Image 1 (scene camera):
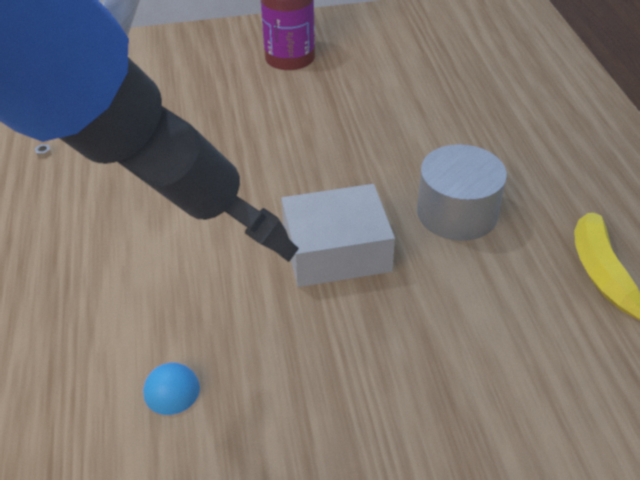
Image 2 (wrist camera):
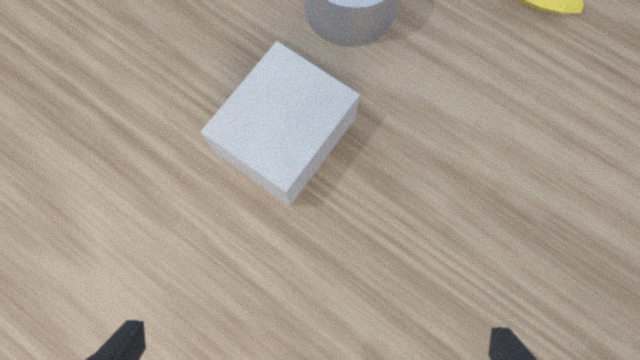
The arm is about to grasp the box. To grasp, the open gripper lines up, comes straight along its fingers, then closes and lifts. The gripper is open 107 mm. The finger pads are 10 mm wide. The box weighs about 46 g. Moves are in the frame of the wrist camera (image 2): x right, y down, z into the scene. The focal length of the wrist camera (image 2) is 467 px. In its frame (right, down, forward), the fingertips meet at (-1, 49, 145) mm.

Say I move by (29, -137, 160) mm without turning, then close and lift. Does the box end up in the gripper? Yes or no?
No

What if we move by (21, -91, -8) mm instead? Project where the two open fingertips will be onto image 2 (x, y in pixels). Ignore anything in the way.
(207, 34) and (571, 41)
